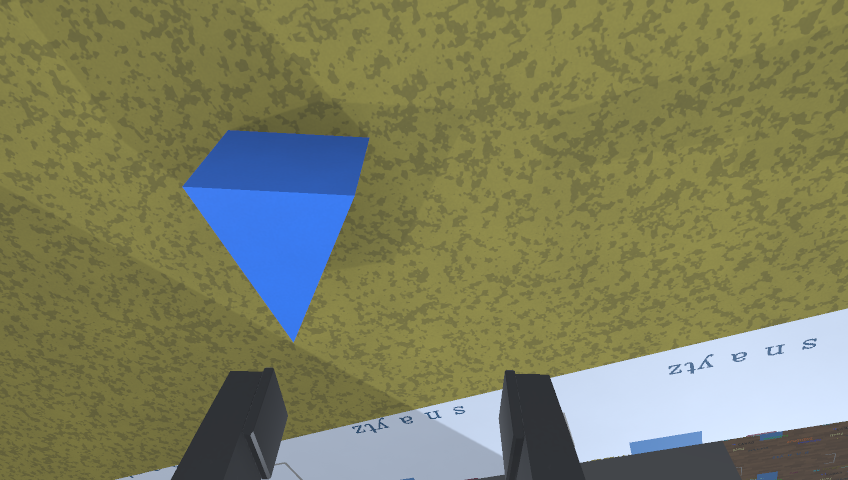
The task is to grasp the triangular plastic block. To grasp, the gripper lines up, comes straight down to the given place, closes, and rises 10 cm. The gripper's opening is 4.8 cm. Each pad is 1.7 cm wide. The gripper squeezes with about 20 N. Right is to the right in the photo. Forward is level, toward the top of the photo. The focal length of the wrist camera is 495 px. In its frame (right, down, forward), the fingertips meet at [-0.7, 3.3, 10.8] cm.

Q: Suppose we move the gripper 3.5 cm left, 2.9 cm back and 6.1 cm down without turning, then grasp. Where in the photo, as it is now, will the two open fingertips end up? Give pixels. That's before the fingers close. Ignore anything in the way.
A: [242, 293] and [377, 294]

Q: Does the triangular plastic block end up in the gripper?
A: Yes.
